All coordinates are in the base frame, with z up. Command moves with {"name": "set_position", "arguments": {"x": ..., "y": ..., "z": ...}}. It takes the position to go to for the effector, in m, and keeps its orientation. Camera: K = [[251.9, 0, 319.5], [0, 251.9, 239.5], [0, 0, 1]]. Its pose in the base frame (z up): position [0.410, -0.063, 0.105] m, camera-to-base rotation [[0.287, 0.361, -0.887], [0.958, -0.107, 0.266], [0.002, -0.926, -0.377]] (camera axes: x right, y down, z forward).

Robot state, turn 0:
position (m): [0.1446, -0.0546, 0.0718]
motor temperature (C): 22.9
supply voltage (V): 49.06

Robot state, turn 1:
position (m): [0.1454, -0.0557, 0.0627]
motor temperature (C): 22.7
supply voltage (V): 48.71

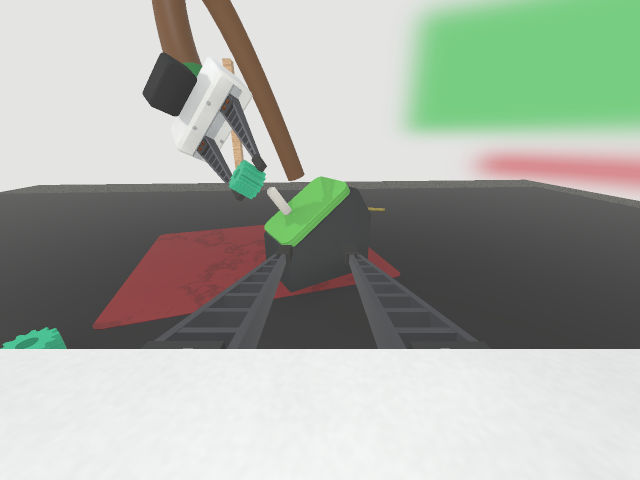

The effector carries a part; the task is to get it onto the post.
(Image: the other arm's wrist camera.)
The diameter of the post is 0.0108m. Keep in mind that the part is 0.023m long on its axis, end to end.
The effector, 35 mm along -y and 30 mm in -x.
{"name": "set_position", "arguments": {"x": 0.1154, "y": -0.0907, "z": 0.0627}}
